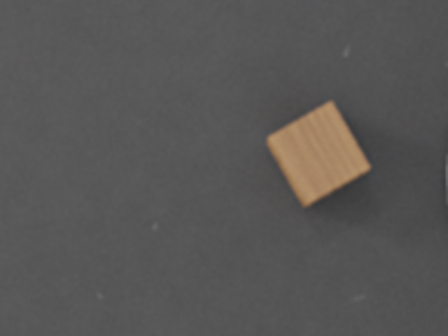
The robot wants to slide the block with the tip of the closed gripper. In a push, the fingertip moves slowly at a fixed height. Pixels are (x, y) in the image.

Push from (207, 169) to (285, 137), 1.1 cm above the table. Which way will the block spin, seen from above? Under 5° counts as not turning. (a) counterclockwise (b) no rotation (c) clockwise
c
